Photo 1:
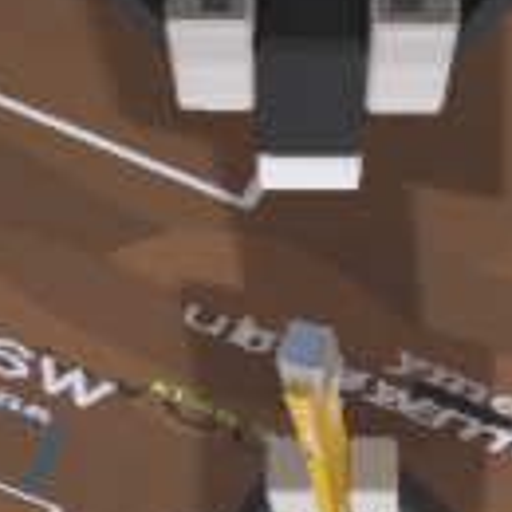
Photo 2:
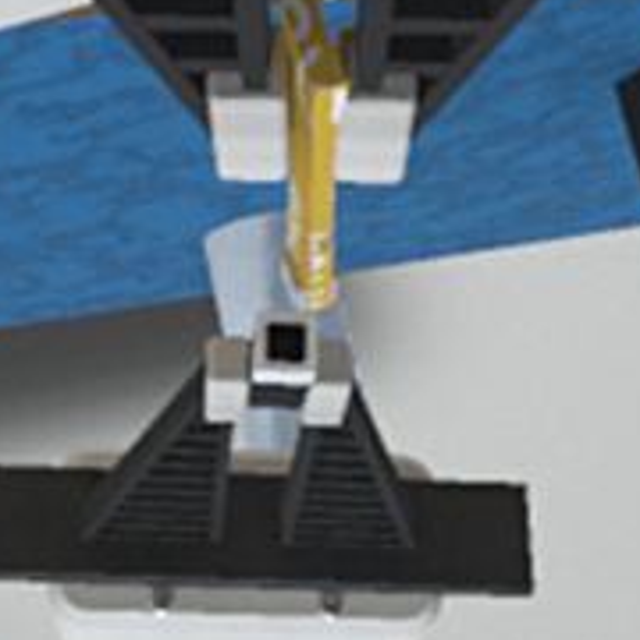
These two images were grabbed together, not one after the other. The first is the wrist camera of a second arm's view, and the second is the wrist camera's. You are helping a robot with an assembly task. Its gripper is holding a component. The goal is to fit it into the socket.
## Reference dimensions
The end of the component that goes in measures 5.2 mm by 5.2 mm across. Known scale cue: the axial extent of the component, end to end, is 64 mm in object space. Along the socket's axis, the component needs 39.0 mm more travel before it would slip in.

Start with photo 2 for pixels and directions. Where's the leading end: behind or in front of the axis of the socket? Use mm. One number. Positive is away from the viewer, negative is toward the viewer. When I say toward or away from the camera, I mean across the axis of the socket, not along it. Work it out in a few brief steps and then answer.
Photo 2: leading end at (309, 286), socket at (286, 342)
Photo 1: leading end at (305, 345), socket at (309, 144)
Let g be the gap along the axis, d the offset away from photo 2's camera, and s the offset to the right in photo 2
s ≈ 1.0 mm
In photo 2 it looks 7.1 mm out along the axis: 0.27 g + 0.96 d - 0.01 s = 7.1
In photo 1 it looks 21.9 mm out along the axis: 0.48 g - 0.85 d + 0.21 s = 21.9
Solving: g = 38.9 mm, d = -3.5 mm
=> -3.5
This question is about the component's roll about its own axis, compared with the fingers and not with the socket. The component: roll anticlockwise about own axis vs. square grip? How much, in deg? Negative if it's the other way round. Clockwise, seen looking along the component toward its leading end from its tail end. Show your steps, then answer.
Across its leading end, its midline runs from (288, 293) to (330, 280)
Square in the fingers, that would run from (287, 286) to (331, 287)
So it's rolled about 19° anticlockwise
=> 19
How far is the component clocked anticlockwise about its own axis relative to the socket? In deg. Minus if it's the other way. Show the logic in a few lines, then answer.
Across its leading end, its midline runs from (288, 293) to (330, 280)
Matched to the socket, that would run from (287, 286) to (331, 287)
So it's rolled about 19° anticlockwise
=> 19
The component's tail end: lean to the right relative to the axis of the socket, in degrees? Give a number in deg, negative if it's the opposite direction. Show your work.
Leading end at (309, 286)
50 mm back along its center line: (312, 114)
If it were straight, that would be at (357, 118)
The difference has a component of 44.8 px to the left
At about 11.25 px/mm, that's 44.8 / 11.25 = 4.0 mm
Its tail end leans asin(4.0 / 50) = 5° that way, so its leading end points to the right
=> -5
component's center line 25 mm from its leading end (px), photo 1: (320, 420)
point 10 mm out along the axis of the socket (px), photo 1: (308, 194)
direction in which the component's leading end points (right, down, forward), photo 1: [-0.10, -0.50, -0.86]
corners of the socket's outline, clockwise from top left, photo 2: (266, 321), (307, 323), (306, 363), (265, 361)
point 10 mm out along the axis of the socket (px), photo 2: (291, 323)
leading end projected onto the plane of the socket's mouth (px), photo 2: (286, 367)
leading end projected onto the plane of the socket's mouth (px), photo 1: (308, 182)
